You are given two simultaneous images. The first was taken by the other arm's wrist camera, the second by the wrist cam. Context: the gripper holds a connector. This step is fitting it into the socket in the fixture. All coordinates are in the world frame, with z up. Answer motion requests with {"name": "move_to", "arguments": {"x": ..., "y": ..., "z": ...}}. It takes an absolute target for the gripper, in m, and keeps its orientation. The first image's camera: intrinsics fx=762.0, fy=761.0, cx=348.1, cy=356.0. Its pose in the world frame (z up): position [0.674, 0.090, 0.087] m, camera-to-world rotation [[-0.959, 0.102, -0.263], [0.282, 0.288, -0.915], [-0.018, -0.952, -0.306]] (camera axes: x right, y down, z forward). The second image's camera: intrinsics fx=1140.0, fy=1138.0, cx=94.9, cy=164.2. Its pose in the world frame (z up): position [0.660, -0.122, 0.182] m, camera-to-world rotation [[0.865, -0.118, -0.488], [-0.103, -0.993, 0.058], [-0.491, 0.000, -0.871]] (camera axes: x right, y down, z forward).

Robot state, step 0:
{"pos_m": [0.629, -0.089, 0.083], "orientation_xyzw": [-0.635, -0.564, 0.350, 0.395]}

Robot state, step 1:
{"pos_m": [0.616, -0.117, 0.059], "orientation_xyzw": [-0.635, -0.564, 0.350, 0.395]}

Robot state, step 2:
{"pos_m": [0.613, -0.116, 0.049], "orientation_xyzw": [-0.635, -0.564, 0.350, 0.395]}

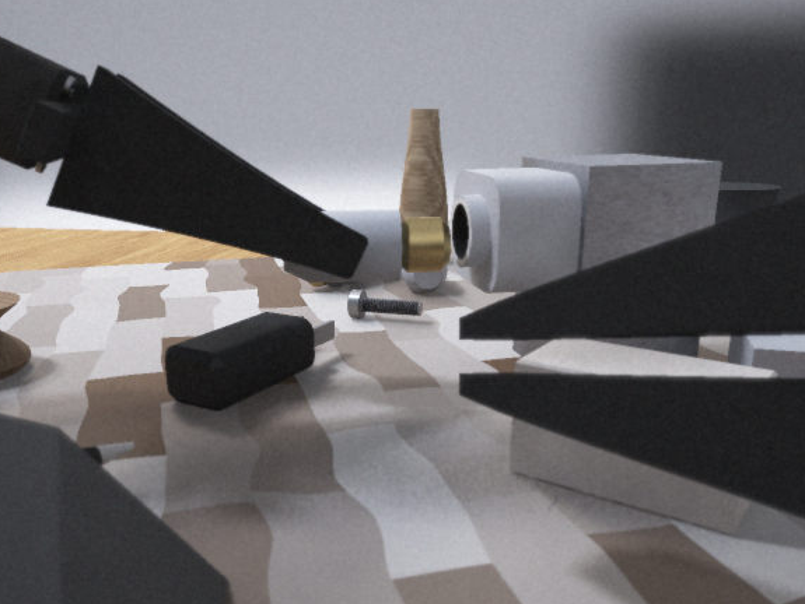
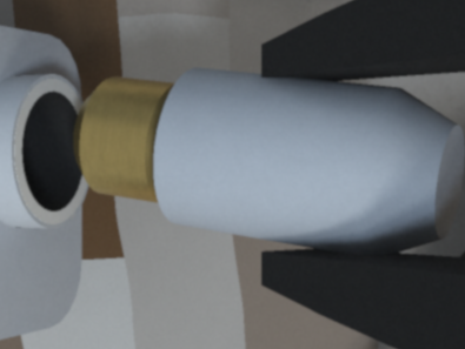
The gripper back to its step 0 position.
{"name": "move_to", "arguments": {"x": 0.629, "y": -0.089, "z": 0.083}}
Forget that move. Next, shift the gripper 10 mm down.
{"name": "move_to", "arguments": {"x": 0.613, "y": -0.116, "z": 0.039}}
